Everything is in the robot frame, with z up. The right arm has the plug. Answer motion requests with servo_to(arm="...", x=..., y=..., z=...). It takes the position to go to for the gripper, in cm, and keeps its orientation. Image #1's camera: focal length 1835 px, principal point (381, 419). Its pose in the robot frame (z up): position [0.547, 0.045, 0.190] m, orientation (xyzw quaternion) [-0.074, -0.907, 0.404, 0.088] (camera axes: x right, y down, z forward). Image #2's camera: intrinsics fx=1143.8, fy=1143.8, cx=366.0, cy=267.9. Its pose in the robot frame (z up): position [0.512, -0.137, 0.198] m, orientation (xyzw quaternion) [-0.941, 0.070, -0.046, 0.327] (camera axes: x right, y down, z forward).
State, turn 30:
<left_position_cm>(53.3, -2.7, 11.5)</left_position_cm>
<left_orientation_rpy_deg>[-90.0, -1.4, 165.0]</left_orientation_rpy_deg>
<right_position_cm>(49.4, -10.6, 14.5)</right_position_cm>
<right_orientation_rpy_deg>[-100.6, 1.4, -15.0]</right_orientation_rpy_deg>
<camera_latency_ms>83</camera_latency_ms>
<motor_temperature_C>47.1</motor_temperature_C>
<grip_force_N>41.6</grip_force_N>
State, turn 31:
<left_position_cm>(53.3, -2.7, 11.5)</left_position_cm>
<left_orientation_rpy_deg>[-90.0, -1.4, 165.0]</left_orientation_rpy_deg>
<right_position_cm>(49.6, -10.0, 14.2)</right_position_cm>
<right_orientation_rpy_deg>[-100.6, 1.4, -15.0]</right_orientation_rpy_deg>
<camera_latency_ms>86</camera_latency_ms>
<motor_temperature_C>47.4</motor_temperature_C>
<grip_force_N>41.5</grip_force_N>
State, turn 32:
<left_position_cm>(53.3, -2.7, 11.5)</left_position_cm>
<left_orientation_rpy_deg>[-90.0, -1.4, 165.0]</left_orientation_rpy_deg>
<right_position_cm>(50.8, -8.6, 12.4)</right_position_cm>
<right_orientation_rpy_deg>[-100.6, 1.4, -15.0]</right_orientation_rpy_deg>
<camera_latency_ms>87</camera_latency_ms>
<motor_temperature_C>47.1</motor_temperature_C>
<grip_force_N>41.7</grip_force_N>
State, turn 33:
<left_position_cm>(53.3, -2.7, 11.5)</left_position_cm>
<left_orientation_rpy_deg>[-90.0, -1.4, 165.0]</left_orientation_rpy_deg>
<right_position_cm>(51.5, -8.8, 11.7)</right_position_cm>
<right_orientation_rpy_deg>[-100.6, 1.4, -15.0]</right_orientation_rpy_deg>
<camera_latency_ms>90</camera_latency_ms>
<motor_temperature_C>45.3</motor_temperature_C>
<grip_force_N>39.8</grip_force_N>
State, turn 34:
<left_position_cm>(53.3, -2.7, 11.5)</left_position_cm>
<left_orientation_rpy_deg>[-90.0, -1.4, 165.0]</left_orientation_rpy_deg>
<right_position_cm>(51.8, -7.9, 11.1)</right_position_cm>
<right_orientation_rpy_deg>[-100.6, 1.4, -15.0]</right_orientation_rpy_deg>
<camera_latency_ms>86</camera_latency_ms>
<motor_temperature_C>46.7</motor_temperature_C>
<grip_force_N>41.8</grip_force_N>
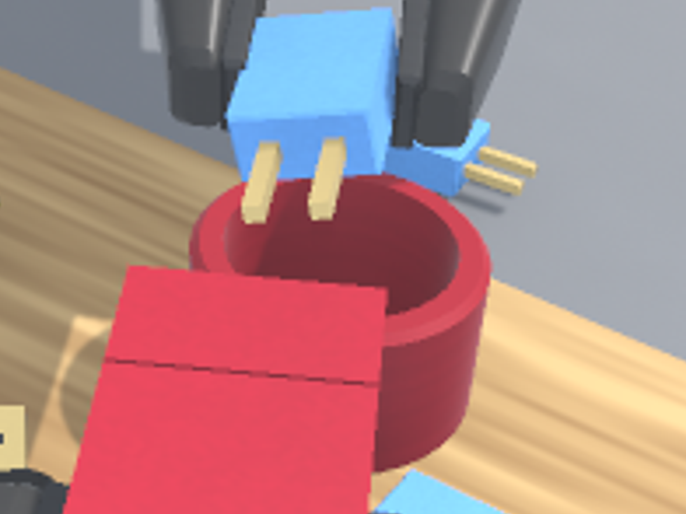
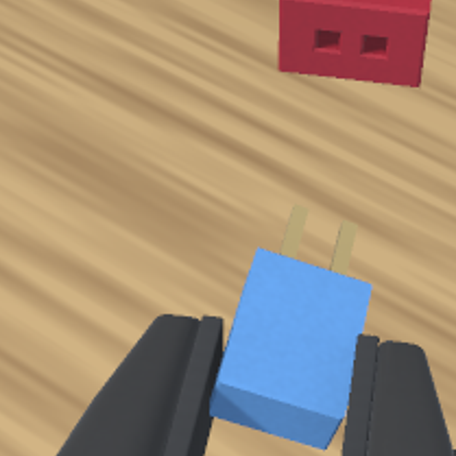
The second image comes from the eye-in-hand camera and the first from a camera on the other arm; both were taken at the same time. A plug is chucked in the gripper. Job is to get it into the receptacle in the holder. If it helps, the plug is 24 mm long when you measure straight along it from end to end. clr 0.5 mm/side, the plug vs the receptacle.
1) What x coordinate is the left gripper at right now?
53.3
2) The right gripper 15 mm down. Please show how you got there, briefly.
Now at (51.8, -7.9, 11.1)
Move by (0.0, 0.0, -1.5)
x: 51.8 + 0.0 = 51.8
y: -7.9 + 0.0 = -7.9
z: 11.1 - 1.5 = 9.6
Final answer: servo_to(arm="right", x=51.8, y=-7.9, z=9.6)
